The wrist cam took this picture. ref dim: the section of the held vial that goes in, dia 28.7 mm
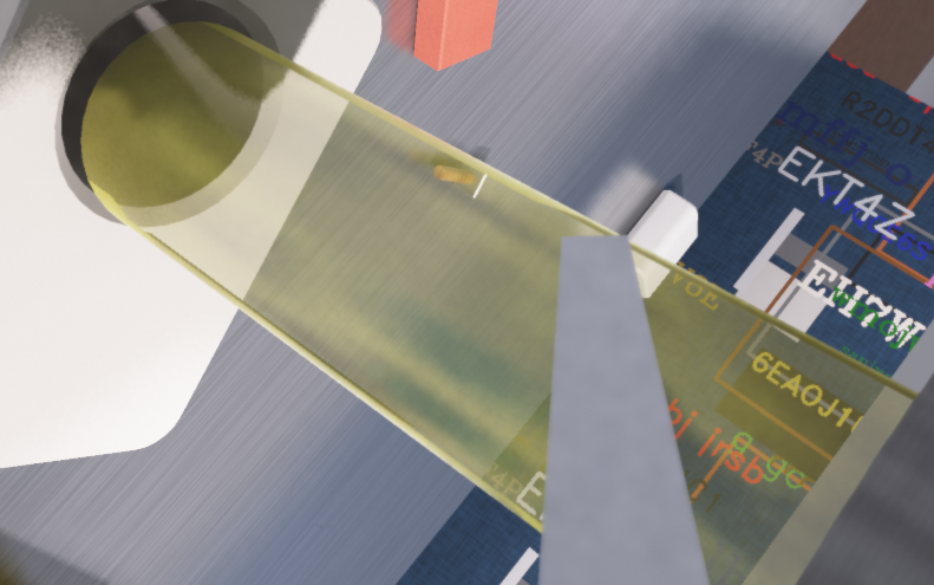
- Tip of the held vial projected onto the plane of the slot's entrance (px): (172,120)
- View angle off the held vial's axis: 39.0°
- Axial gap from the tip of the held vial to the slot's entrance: 3.1 mm
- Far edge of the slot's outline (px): (244,164)

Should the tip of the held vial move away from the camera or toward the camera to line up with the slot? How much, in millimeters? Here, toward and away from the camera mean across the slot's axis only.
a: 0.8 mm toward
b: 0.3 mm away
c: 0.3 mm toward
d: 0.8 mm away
d

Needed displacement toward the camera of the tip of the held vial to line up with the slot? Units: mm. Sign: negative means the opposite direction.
-0.8

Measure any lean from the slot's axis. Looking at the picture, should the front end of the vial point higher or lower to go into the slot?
higher

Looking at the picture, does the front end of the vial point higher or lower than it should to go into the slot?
lower
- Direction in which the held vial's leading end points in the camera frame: [-0.78, -0.48, 0.40]
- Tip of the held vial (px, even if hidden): (187,131)
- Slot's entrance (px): (181,116)
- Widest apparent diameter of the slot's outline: 226 px
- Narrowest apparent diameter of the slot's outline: 179 px
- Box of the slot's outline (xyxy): [71, 6, 272, 214]

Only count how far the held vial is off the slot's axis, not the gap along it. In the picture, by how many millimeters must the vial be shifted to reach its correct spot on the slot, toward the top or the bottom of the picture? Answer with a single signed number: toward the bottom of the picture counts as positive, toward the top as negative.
-1.0 mm

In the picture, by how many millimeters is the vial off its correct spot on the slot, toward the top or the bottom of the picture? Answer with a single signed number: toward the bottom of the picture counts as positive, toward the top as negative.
+1.0 mm

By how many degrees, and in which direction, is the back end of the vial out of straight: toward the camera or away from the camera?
7.2°, toward the camera

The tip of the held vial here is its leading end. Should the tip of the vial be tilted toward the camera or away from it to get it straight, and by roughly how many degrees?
Toward the camera, 7.2°
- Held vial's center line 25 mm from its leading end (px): (313,211)
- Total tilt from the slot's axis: 8.0°
